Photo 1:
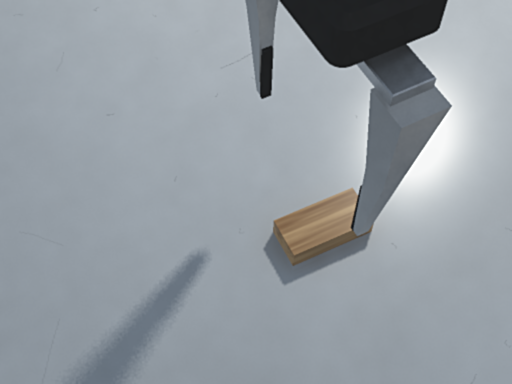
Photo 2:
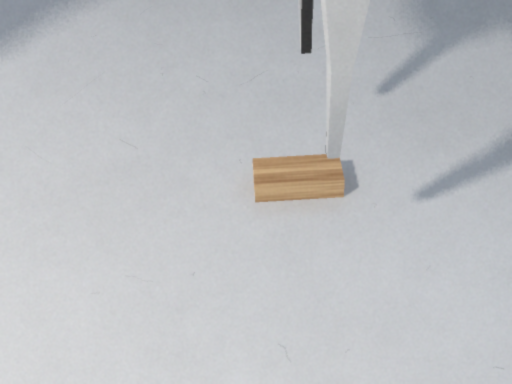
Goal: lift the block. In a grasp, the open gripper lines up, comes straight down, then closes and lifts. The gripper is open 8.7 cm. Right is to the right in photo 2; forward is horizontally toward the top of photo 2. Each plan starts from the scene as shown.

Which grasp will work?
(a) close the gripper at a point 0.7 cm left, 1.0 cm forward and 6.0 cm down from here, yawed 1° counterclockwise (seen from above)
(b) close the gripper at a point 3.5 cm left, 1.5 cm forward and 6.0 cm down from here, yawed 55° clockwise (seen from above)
(a)

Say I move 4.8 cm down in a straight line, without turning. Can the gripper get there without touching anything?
Yes

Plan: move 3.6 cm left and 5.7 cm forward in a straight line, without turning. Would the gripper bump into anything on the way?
No.
